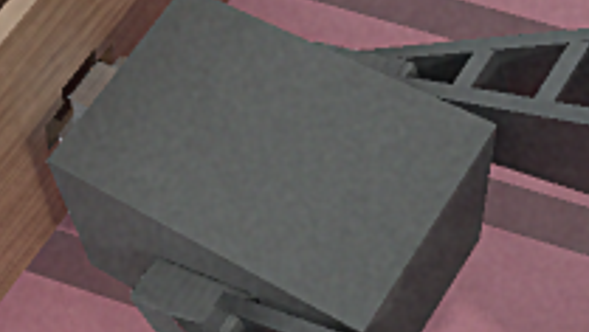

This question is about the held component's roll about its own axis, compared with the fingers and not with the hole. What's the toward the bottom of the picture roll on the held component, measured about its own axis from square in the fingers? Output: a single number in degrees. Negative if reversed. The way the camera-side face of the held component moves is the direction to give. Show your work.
Across its tip, its midline runs from (62, 147) to (122, 70)
Square in the fingers, that would run from (62, 147) to (122, 70)
So it's rolled about 0°
So: 0
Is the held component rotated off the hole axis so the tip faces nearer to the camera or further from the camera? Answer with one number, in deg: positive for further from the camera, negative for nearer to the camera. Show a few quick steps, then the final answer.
If it were straight, the held component would be seen about 73° from end-on
It's seen about 64° from end-on
Its back end leans 73 - 64 = 9° nearer to the camera, so its tip points further from the camera
So: 9
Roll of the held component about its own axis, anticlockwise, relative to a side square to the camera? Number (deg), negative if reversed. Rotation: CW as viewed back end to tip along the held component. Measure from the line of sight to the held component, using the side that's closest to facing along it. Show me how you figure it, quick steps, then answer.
Across its tip, its midline runs from (62, 147) to (122, 70)
Square to the camera, that would run from (69, 154) to (116, 62)
So it's rolled about 23° clockwise
So: -23
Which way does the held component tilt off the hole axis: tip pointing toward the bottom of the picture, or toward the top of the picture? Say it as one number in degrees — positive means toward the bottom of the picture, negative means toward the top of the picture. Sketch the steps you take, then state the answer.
Tip at (92, 108)
50 mm back along its center line: (311, 221)
If it were straight, that would be at (310, 241)
The difference has a component of 18.1 px toward the top of the picture
At about 5.4 px/mm, that's 18.1 / 5.4 = 3.4 mm
Its back end leans asin(3.4 / 50) = 4° that way, so its tip points toward the bottom of the picture
So: 4
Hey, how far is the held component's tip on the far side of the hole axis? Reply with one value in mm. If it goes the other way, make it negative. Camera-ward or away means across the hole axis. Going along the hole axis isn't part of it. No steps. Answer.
0.7
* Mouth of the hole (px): (81, 95)
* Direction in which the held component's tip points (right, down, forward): [-0.79, -0.43, 0.43]
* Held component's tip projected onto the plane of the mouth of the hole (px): (79, 100)
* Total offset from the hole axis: 1.2 mm
